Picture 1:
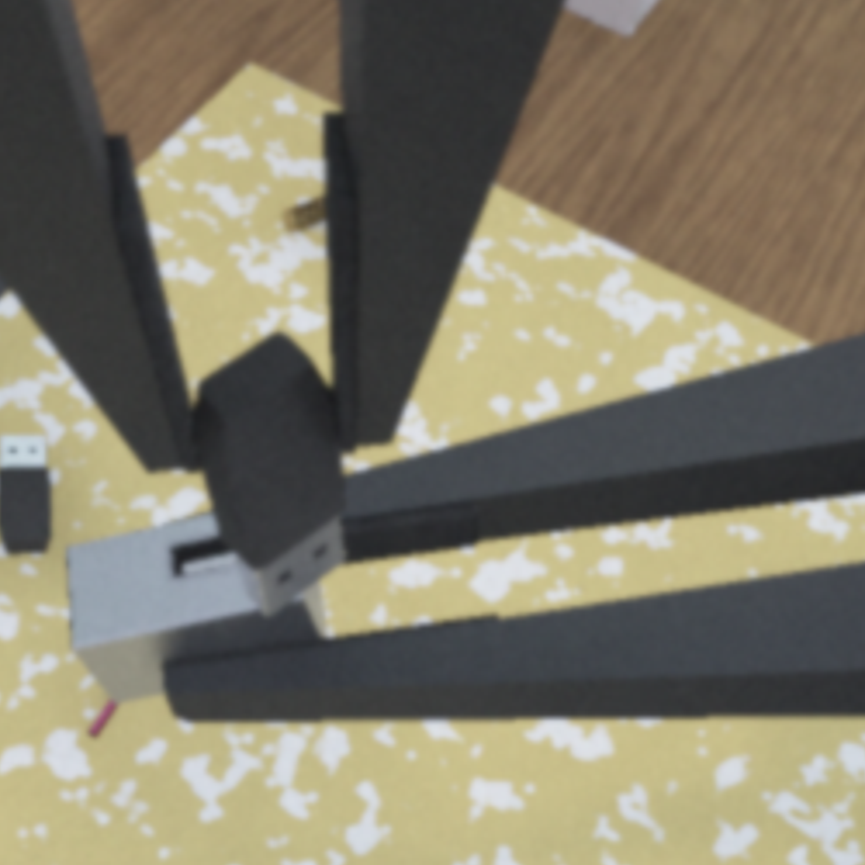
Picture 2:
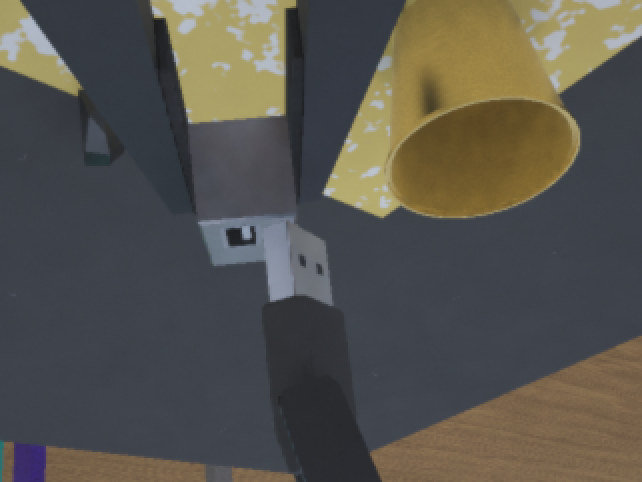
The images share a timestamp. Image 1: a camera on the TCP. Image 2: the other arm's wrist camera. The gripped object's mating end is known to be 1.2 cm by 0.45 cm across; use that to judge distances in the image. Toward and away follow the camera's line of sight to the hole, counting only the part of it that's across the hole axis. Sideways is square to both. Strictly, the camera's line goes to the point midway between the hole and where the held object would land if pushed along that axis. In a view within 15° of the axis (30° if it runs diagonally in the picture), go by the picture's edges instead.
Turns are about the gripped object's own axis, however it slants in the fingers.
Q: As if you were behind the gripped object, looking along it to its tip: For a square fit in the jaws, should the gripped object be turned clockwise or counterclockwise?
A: clockwise

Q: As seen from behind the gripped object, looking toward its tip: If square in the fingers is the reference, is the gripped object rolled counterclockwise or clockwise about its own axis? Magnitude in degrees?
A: 31° counterclockwise

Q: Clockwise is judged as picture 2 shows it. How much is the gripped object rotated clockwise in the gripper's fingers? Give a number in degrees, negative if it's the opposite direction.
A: -31

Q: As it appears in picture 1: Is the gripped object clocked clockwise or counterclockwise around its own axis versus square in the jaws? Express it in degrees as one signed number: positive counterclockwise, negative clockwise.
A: 31
